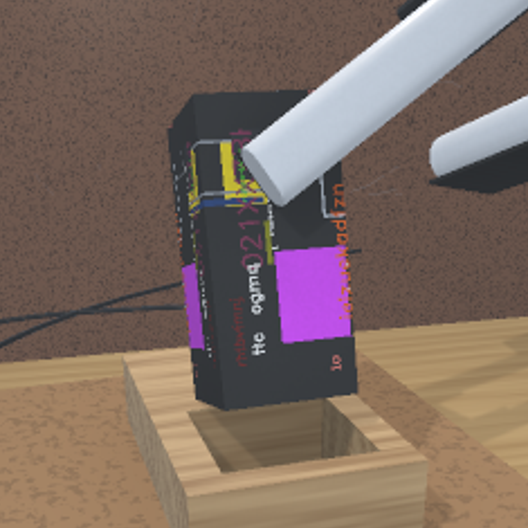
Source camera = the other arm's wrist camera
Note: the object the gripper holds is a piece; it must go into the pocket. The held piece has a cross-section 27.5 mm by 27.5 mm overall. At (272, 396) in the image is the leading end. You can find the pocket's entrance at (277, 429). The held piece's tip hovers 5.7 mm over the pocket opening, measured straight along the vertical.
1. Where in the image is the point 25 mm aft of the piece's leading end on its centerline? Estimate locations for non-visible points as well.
(261, 276)
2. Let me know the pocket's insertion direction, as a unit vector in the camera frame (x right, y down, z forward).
[0.03, 0.91, 0.42]
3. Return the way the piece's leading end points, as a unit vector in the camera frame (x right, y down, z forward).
[0.10, 0.98, 0.16]
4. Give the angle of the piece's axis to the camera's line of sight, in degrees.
84
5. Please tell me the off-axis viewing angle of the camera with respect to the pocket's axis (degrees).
66
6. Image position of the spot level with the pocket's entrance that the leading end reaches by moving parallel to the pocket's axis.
(272, 421)
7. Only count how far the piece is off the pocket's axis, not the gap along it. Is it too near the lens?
No
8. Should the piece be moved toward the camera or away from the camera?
toward the camera
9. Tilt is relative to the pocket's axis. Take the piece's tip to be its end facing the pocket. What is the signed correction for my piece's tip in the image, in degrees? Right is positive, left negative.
-5°
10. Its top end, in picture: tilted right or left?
left
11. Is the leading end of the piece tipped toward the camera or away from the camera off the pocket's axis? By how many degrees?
16° toward
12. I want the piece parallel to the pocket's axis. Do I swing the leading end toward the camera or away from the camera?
away
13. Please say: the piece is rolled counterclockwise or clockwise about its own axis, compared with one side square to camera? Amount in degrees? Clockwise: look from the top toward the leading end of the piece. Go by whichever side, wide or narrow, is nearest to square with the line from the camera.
17° counterclockwise
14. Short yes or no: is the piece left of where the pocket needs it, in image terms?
Yes
